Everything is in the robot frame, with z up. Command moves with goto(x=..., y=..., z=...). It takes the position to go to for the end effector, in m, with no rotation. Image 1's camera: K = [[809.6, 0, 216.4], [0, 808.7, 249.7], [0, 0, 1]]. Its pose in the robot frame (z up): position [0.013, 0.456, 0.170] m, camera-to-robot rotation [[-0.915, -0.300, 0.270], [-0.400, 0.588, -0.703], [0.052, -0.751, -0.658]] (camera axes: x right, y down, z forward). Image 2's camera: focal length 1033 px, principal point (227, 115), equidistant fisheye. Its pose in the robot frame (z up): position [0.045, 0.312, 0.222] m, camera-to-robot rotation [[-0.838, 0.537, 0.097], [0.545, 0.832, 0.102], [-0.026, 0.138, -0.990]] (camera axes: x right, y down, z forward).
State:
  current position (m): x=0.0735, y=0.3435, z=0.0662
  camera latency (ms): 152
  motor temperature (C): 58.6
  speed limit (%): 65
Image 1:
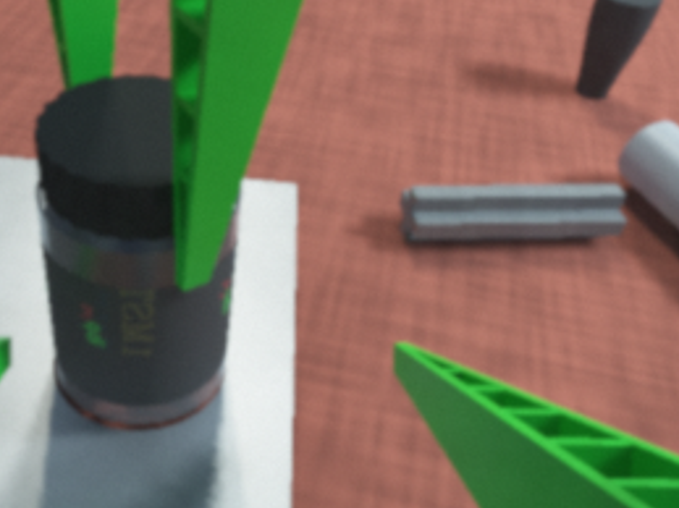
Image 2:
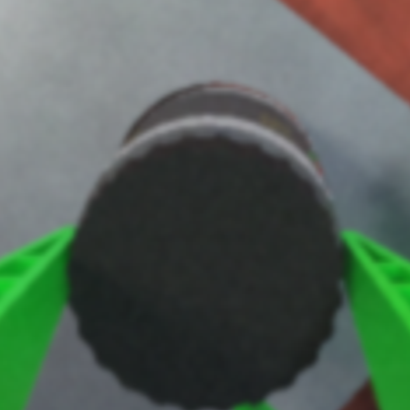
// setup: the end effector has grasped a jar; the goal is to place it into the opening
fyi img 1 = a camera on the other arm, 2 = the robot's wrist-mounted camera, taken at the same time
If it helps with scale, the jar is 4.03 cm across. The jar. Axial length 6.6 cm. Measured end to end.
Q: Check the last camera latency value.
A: 152 ms
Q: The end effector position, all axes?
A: x=0.0735, y=0.3435, z=0.0662
